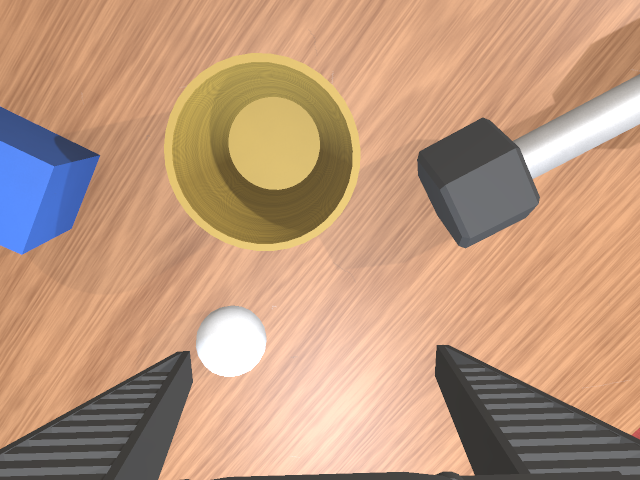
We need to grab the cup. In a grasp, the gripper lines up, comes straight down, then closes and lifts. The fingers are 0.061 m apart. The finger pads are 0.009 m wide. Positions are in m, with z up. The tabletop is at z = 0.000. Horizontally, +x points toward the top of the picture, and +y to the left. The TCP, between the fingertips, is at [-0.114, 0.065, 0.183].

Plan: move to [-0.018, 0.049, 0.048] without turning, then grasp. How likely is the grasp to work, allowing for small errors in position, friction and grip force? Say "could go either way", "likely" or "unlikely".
unlikely

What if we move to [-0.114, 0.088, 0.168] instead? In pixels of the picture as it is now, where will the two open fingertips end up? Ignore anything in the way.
[121, 338] and [339, 332]

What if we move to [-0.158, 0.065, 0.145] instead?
[227, 418] and [399, 413]

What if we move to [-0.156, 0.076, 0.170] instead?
[174, 468] and [378, 462]
